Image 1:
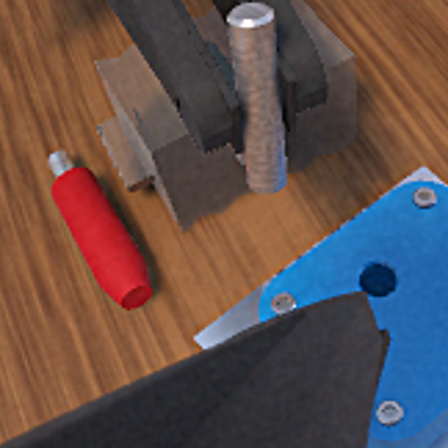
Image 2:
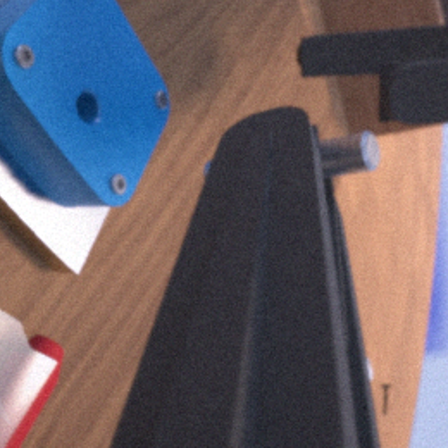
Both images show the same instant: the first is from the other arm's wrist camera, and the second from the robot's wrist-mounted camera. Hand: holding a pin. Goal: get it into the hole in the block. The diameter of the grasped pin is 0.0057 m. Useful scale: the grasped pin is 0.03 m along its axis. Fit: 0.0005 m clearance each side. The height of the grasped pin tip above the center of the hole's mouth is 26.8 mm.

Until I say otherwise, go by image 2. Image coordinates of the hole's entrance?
[89, 107]
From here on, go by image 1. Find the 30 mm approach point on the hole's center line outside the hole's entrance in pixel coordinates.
[376, 175]
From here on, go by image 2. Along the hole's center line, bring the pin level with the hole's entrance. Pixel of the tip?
[95, 186]
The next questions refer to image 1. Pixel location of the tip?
[268, 183]
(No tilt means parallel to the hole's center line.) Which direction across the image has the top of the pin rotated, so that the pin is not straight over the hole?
Right
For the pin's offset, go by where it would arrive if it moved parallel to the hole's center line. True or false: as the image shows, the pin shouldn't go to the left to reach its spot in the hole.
True
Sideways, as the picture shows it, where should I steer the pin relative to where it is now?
Further right
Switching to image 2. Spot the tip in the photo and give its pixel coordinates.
[212, 176]
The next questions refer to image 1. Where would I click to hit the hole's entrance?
[377, 278]
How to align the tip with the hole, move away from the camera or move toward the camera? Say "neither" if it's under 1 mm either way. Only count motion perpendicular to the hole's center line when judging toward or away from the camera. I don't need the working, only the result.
Toward
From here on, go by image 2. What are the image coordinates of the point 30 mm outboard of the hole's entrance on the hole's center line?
[218, 81]
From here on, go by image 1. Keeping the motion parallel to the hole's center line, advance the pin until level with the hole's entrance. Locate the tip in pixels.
[287, 273]
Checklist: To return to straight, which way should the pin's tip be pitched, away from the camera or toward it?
The tip should be pitched 10° away from the camera.
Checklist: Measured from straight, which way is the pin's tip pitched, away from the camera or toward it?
The tip is pitched 10° toward the camera.
